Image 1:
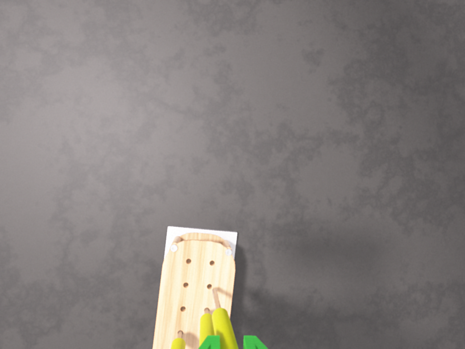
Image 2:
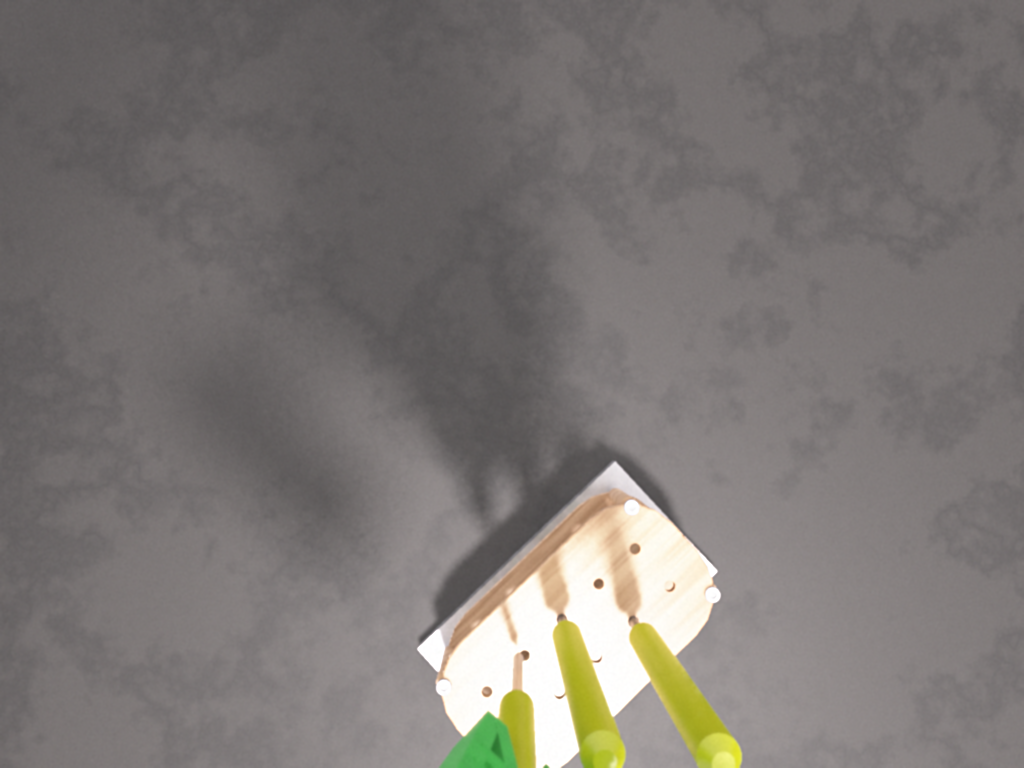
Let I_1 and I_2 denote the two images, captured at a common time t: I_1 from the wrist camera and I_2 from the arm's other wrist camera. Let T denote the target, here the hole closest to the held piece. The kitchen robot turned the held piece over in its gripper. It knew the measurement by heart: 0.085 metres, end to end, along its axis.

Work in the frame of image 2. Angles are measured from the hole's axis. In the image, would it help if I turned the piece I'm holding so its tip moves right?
No

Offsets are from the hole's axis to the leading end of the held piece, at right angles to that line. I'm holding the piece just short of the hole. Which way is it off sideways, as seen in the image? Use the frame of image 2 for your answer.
Left.

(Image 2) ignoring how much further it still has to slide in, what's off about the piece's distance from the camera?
it's too close

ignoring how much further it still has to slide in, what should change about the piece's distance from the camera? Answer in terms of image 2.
make it farther

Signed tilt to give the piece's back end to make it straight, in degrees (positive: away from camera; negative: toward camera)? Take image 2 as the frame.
+2.7°

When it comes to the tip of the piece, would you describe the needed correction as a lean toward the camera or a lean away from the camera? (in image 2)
Toward

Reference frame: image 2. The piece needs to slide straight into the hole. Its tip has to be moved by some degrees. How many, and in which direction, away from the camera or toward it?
2.7 degrees, toward the camera.
